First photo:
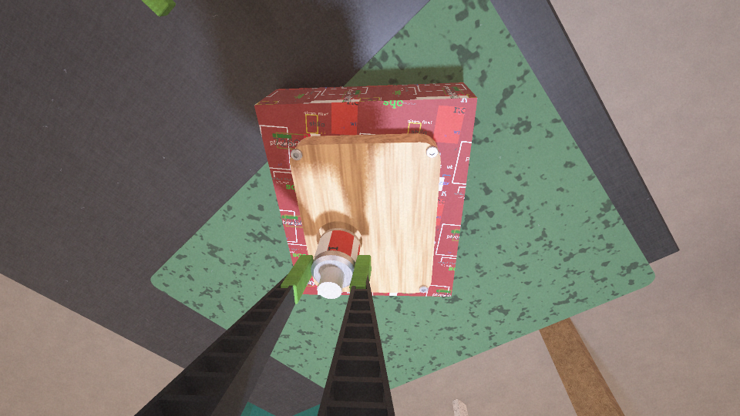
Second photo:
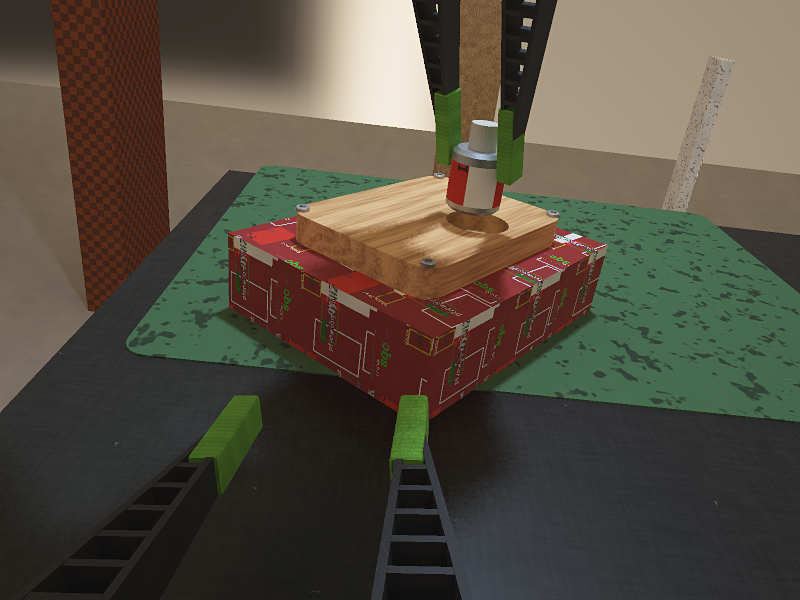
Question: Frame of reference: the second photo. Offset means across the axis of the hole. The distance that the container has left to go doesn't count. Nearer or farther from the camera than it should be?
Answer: nearer

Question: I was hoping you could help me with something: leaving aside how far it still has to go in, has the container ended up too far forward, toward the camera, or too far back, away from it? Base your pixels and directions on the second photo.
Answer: forward

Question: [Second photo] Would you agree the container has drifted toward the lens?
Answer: Yes

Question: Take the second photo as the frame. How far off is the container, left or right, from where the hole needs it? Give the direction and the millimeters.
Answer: 4.0 mm left

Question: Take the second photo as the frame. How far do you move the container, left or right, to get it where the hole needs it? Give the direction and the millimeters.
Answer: 4.0 mm right
